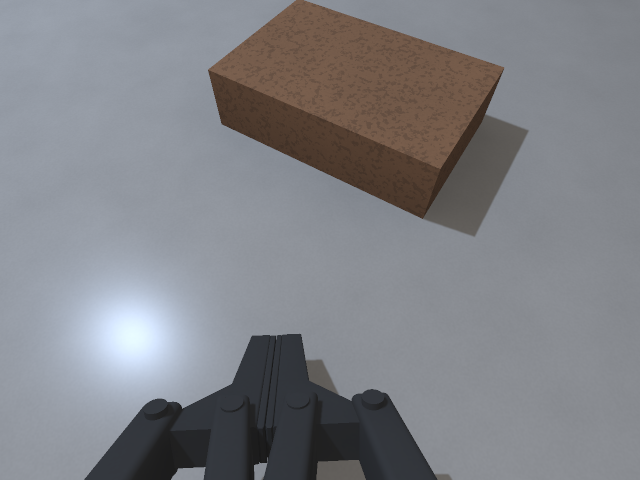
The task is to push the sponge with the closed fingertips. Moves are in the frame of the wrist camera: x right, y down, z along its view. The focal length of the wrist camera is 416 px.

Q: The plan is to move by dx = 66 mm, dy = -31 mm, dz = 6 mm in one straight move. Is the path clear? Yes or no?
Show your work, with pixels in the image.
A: Path of the gripper's tip: [277, 349] to [507, 236]
Height above the table: 7 mm to 19 mm
Nothing is in the way.
Answer: Yes

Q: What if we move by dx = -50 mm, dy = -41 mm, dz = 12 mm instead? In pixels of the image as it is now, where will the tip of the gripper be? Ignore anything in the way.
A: [119, 204]
